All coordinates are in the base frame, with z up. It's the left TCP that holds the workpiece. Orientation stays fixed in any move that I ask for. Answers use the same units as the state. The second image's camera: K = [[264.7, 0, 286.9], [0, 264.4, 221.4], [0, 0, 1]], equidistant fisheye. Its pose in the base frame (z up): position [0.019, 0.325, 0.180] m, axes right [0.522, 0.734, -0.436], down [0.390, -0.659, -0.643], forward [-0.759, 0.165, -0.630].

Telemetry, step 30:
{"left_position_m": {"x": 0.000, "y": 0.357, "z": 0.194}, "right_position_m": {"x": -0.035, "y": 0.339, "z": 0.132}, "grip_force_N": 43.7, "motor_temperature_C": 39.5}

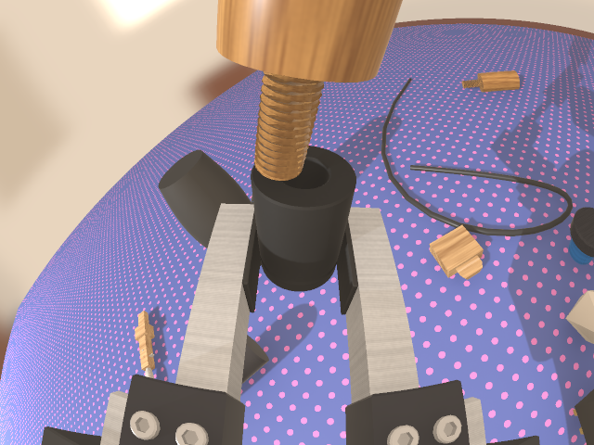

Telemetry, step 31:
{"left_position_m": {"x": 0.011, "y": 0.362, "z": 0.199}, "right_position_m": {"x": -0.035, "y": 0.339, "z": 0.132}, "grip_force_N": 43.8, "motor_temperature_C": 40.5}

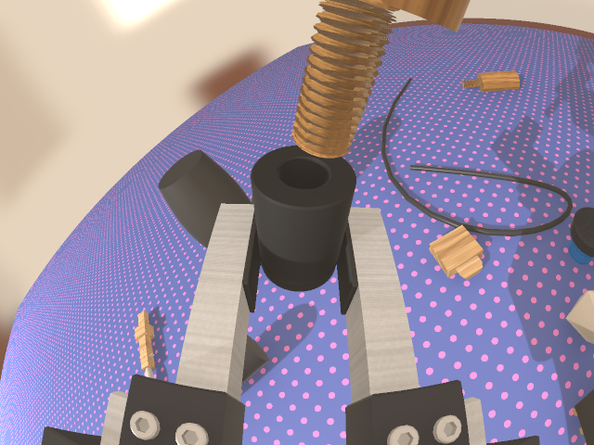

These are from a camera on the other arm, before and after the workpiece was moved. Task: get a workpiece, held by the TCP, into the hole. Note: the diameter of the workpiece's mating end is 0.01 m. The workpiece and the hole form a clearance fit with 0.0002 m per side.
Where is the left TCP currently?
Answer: {"x": 0.011, "y": 0.362, "z": 0.199}

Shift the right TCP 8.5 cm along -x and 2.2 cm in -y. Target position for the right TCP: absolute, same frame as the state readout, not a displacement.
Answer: {"x": -0.120, "y": 0.317, "z": 0.132}
